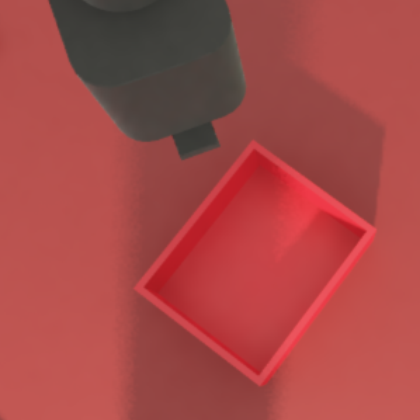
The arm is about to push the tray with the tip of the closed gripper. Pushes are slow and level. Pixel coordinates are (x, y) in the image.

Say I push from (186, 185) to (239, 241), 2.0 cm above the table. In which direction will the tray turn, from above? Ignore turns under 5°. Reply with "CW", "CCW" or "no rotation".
no rotation
